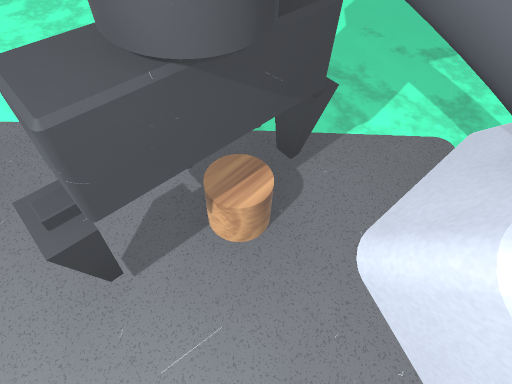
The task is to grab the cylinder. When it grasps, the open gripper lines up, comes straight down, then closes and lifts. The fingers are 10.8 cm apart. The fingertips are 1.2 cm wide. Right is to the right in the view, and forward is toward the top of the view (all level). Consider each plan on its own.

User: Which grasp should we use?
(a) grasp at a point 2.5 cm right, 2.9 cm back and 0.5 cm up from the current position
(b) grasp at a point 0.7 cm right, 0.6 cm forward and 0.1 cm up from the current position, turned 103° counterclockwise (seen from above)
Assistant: (b)

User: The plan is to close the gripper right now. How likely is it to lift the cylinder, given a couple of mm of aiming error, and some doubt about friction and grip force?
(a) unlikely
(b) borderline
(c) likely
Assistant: c

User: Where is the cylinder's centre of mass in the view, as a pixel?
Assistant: (239, 198)

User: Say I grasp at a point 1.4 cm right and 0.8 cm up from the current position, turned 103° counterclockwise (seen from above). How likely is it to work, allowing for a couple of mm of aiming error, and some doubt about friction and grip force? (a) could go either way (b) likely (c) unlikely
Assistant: b

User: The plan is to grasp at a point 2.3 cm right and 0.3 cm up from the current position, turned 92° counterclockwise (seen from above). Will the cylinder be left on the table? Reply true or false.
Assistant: false

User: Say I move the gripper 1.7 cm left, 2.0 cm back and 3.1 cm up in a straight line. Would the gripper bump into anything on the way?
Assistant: No.
